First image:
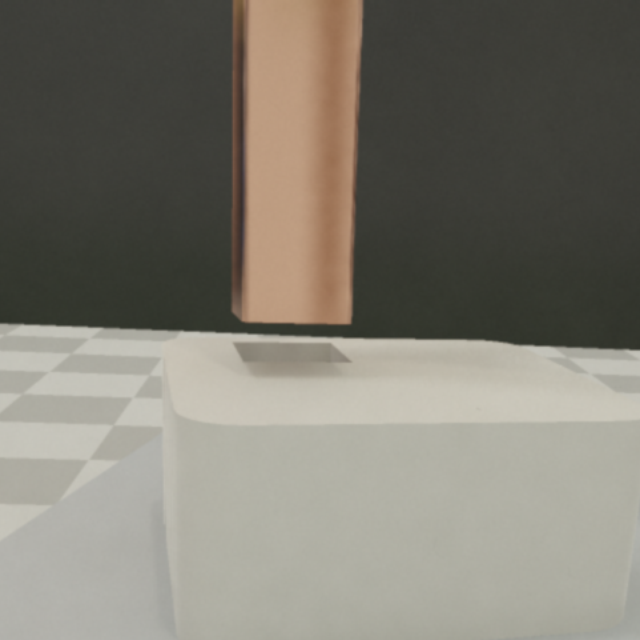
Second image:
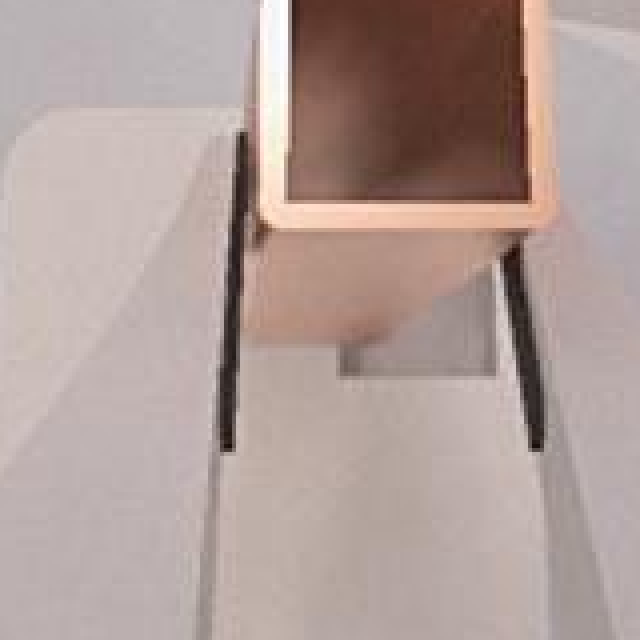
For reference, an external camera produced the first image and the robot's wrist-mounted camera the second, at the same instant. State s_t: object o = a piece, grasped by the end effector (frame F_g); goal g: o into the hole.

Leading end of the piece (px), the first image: (289, 317)
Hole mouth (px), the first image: (290, 351)
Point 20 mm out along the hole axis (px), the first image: (292, 253)
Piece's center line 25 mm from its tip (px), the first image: (292, 179)
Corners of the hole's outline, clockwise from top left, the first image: (231, 341), (331, 342), (352, 362), (243, 361)
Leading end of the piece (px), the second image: (305, 268)
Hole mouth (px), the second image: (417, 295)
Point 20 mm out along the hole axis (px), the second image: (425, 281)
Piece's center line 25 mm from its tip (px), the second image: (315, 248)
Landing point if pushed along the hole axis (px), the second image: (305, 274)
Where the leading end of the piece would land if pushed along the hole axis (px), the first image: (288, 366)

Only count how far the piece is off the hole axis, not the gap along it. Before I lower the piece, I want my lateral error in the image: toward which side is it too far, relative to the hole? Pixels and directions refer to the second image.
The left.

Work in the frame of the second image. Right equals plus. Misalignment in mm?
-15.6 mm

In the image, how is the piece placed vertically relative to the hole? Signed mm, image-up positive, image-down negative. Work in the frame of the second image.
+2.7 mm

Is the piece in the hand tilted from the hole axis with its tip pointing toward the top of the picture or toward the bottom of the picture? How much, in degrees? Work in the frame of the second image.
0.2 degrees up

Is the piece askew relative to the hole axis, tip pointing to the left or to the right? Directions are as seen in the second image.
Left

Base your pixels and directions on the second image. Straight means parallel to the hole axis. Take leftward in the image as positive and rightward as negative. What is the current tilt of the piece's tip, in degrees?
3.0°

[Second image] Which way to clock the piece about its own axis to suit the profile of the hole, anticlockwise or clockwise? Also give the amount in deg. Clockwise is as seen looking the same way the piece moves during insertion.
0.0 degrees

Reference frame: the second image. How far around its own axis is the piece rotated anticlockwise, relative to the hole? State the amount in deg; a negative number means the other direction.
0.0

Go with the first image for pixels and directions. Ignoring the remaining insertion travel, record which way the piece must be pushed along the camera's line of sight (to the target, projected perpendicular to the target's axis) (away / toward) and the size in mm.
Away, 15.8 mm

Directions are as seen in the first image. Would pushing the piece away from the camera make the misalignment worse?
No
